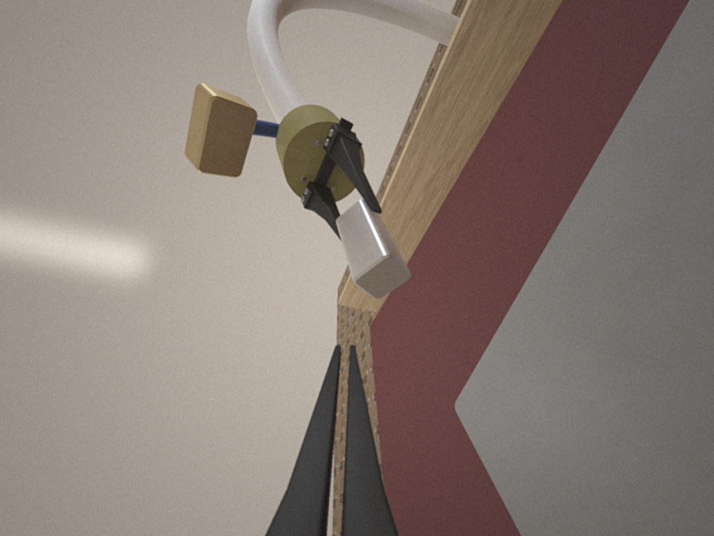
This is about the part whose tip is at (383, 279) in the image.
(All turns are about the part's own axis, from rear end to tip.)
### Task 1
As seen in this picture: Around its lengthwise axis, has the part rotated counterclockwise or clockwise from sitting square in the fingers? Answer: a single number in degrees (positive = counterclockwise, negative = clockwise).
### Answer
-23
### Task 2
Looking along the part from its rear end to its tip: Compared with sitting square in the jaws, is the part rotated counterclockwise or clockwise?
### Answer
Counterclockwise
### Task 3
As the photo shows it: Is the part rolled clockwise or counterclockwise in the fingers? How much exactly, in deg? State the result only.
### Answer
23° clockwise
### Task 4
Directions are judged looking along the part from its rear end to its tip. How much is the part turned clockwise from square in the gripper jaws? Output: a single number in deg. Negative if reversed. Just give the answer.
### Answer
-23
